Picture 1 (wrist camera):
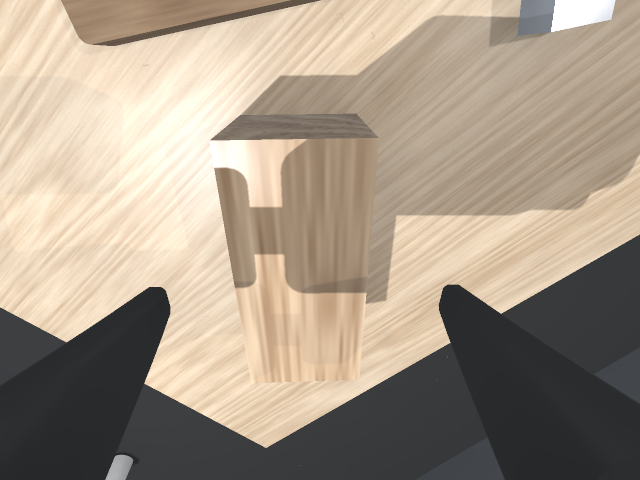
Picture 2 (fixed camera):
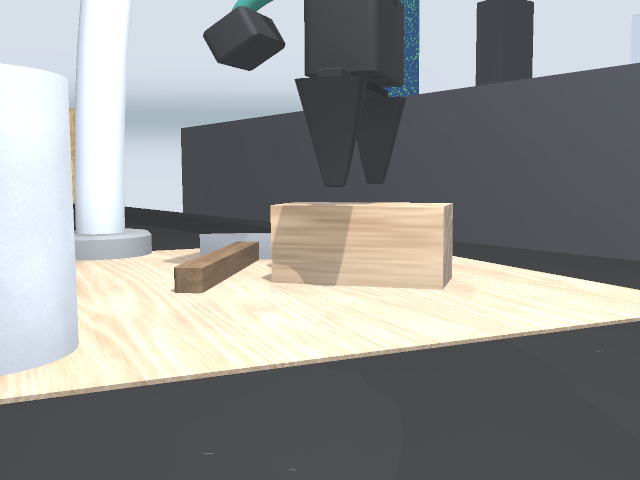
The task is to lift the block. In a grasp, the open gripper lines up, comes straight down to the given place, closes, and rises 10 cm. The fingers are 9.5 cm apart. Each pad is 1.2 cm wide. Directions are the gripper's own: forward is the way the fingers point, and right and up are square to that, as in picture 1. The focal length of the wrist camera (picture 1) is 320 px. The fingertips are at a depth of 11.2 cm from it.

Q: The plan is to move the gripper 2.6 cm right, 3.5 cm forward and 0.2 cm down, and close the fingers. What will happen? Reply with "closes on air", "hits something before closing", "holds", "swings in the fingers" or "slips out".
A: hits something before closing

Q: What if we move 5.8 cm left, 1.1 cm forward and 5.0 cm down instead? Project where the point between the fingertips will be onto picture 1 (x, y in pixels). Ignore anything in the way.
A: (177, 369)

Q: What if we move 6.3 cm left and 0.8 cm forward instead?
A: (134, 285)
